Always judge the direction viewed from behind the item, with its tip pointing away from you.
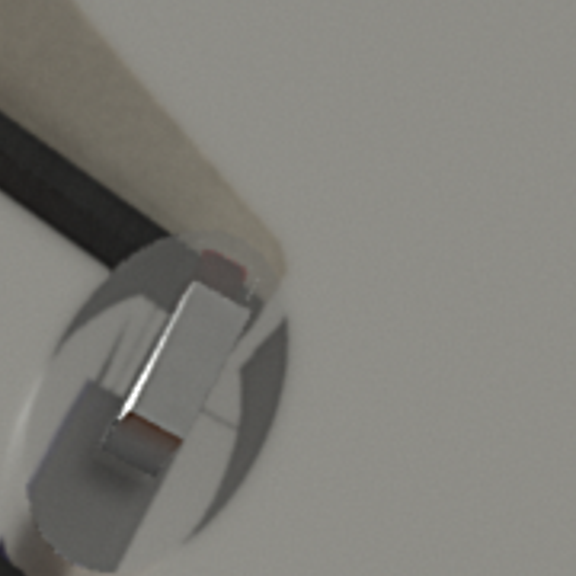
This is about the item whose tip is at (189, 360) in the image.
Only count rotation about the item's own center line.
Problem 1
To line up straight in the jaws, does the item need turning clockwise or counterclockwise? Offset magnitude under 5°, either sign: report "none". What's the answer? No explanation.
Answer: counterclockwise
